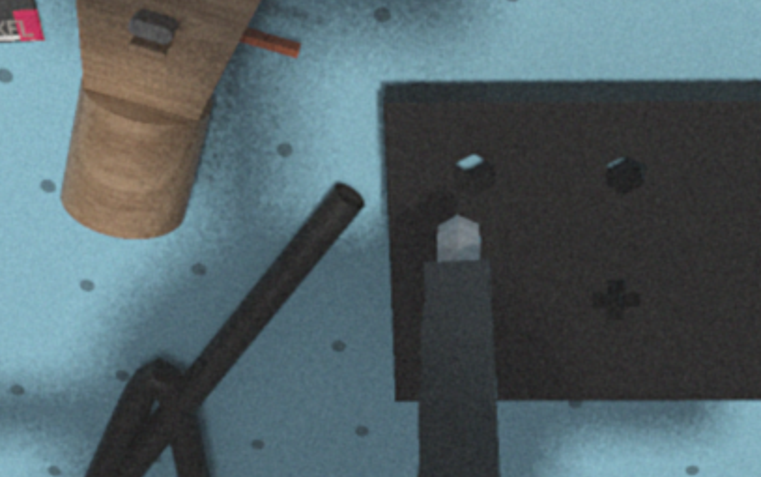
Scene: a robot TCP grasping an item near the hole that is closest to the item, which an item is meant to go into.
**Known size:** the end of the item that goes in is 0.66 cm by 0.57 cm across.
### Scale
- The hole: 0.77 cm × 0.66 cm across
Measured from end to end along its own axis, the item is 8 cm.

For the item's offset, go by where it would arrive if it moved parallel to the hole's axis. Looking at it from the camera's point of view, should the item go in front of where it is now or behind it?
behind

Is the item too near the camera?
Yes

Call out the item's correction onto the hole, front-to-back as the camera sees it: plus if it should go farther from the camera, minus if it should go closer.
+3.0 mm

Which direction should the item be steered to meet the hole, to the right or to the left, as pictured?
It should be steered to the right.

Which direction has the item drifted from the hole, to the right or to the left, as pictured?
It has drifted to the left.
